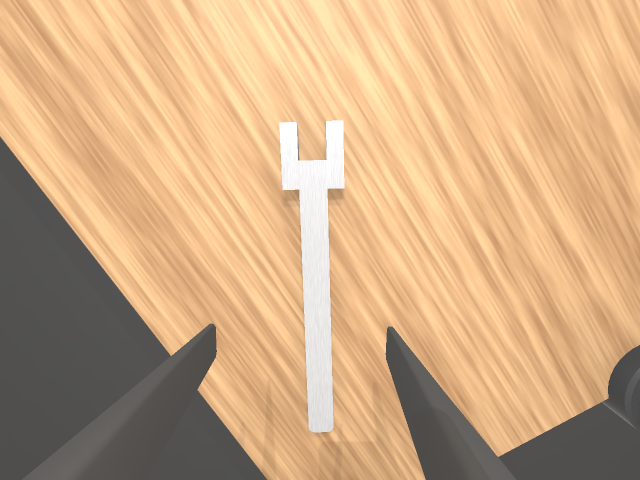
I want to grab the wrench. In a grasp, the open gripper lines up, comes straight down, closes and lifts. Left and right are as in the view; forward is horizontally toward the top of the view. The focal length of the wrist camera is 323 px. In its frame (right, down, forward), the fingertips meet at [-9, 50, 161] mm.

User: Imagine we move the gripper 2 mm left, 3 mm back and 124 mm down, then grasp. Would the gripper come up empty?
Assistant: No.
